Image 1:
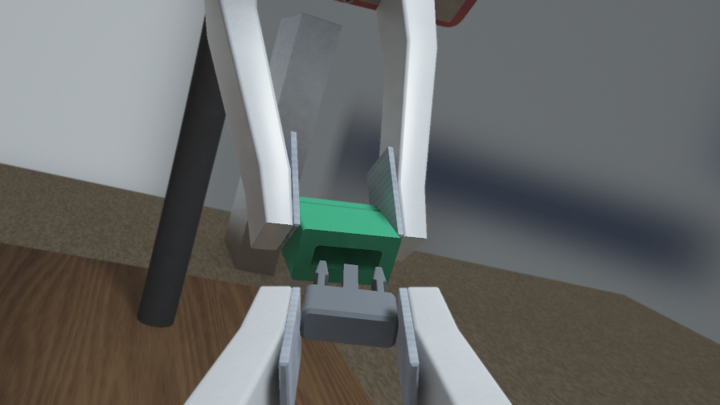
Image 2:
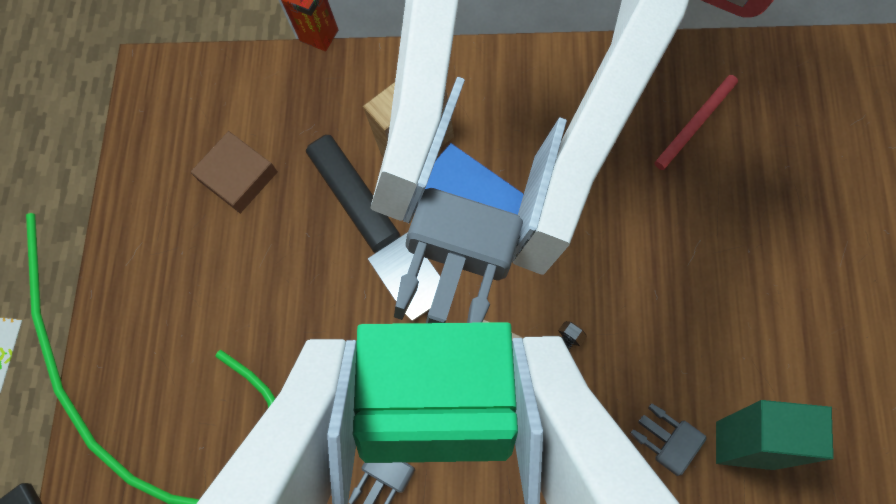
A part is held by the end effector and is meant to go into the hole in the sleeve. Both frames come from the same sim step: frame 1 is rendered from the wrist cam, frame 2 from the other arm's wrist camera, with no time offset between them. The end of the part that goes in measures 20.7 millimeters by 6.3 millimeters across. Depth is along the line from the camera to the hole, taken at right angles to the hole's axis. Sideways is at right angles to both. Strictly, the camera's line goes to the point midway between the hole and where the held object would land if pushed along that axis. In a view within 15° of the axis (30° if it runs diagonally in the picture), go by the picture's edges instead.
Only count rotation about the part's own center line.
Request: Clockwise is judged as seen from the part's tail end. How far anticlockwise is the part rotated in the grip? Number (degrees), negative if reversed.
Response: -7

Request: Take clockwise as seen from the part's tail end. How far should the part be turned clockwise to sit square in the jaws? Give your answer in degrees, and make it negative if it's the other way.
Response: -7

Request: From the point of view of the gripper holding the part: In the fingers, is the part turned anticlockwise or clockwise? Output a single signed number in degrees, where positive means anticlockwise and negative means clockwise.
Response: -7

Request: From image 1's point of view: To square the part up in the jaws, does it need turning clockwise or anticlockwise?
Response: anticlockwise
